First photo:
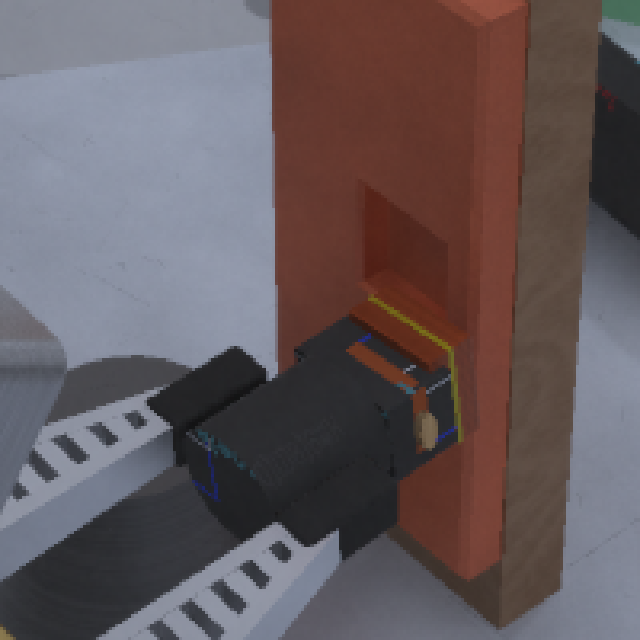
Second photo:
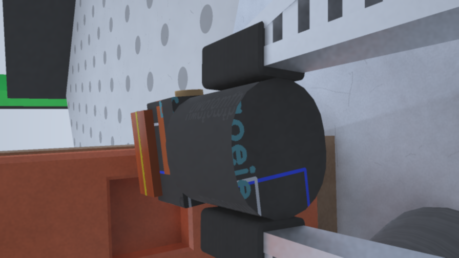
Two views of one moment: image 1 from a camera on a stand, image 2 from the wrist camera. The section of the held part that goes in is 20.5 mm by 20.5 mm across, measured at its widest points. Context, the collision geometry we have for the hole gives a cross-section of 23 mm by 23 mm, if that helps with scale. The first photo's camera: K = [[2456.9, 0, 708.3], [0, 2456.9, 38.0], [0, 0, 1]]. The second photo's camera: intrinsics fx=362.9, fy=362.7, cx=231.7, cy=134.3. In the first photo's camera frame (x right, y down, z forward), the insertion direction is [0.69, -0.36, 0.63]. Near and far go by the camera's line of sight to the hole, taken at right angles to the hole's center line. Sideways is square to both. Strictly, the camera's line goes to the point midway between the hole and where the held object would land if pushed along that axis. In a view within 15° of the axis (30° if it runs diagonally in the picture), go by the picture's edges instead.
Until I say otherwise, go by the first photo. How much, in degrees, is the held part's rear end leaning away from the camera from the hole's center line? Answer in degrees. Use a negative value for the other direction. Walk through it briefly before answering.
If it were straight, the held part would be seen about 60° from end-on
It's seen about 62° from end-on
Its rear end leans 62 - 60 = 2° farther from the camera, so its tip points closer to the camera
=> 2
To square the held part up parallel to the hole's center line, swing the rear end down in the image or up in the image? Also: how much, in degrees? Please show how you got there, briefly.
Tip at (437, 354)
30 mm back along its center line: (300, 445)
If it were straight, that would be at (297, 434)
The difference has a component of 11.0 px down in the image
At about 6.09 px/mm, that's 11.0 / 6.09 = 1.8 mm
Its rear end leans asin(1.8 / 30) = 3° that way, so its tip points up in the image
=> up, 3°
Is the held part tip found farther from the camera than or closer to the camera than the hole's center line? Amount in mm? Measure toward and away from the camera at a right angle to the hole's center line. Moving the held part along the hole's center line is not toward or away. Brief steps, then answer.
The first photo: tip at (437, 354), hole at (400, 265)
The second photo: tip at (170, 147), hole at (152, 216)
Let g be the gap along the axis, d the offset away from the first photo's camera, and s the offset downward in the first photo
s ≈ 16.7 mm
In the first photo it looks 1.7 mm out along the axis: 0.87 g + 0.5 d - 0.01 s = 1.7
In the second photo it looks -5.3 mm out along the axis: 0.38 g + 0.92 d + 0.09 s = -5.3
Solving: g = 8.4 mm, d = -10.9 mm
=> closer, 10.9 mm
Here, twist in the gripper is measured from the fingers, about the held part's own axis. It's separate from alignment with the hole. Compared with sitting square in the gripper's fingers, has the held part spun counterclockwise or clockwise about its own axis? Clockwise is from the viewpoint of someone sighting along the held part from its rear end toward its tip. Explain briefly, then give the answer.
Across its tip, its midline runs from (399, 330) to (475, 379)
Square in the fingers, that would run from (399, 324) to (475, 385)
So it's rolled about 8° counterclockwise
=> counterclockwise
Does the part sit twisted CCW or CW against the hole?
It sits twisted 5° CCW.
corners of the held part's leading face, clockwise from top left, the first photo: (394, 286), (471, 335), (479, 422), (404, 372)
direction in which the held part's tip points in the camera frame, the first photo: [0.68, -0.42, 0.60]
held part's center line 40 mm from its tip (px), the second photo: (266, 148)
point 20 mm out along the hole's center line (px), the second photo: (180, 231)
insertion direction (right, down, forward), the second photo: [-0.52, 0.00, 0.86]
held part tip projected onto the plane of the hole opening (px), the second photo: (159, 147)
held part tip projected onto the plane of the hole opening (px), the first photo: (474, 333)
